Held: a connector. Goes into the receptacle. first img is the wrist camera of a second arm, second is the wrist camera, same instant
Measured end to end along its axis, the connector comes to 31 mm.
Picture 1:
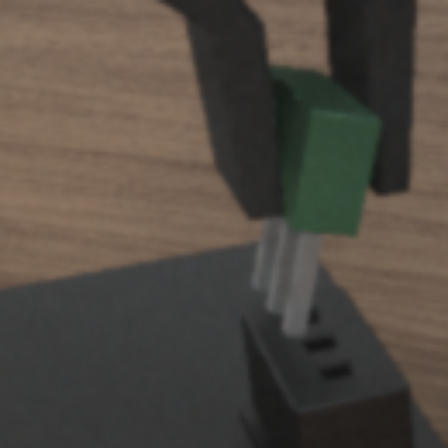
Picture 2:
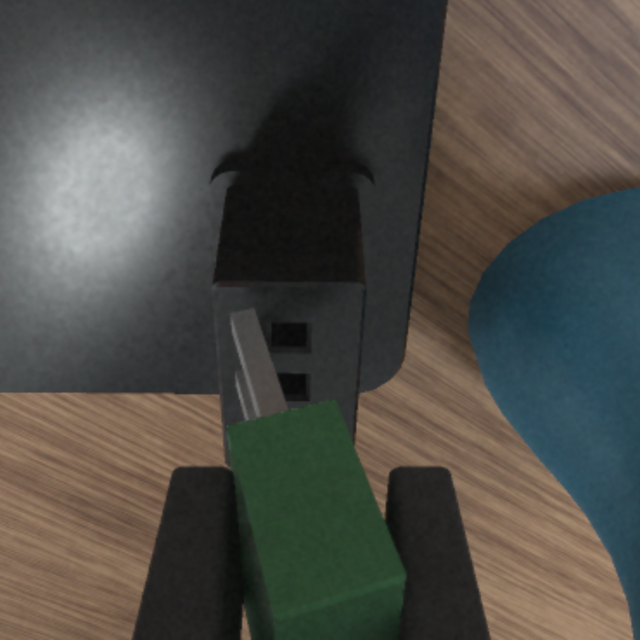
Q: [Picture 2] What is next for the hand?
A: Tilt the connector's back end 16° to the left and 4° further from the camera, pivoting on its tip. Move the connector 4.6 mm to the right and 5.5 mm further from the camera. Then push it straight in.
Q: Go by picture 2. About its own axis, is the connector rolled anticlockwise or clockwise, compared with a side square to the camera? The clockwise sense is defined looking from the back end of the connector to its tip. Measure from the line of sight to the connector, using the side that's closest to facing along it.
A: clockwise
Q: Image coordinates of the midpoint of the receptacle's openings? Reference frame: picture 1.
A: (320, 342)
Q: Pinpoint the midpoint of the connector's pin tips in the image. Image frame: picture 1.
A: (277, 309)
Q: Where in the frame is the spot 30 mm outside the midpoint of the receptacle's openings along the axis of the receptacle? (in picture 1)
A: (301, 131)
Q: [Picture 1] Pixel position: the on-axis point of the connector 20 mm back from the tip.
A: (303, 169)
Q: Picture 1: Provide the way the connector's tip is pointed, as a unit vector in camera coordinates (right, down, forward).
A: [-0.20, 0.89, 0.41]
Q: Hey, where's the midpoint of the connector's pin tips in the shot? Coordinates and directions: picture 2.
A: (246, 375)
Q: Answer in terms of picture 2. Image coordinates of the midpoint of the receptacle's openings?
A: (289, 387)
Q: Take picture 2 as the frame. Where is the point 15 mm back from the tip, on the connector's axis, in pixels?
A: (284, 502)
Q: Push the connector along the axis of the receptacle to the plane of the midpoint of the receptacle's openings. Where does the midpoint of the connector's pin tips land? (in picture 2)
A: (248, 352)
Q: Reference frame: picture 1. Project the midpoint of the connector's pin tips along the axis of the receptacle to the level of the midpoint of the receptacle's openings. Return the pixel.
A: (279, 329)
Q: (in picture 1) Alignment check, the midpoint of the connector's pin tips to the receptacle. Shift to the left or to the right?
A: right
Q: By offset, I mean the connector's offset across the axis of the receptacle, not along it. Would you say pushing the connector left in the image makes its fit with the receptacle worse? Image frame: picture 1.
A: Yes
